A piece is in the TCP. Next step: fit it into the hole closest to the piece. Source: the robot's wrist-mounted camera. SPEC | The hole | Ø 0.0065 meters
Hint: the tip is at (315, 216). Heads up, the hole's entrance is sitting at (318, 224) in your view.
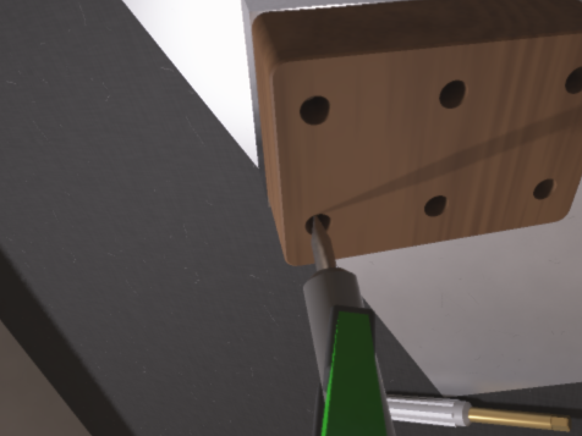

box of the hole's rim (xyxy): [305, 213, 331, 235]
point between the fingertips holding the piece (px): (343, 357)
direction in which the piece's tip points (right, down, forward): [-0.21, -0.86, 0.47]

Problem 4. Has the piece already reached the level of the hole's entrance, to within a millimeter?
yes
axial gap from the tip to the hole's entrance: 0 mm
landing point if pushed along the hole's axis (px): (315, 215)

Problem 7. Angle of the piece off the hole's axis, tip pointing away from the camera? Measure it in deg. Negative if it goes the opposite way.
-19

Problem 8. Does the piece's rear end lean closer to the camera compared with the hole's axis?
no

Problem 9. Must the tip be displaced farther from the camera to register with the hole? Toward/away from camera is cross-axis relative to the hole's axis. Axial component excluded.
yes
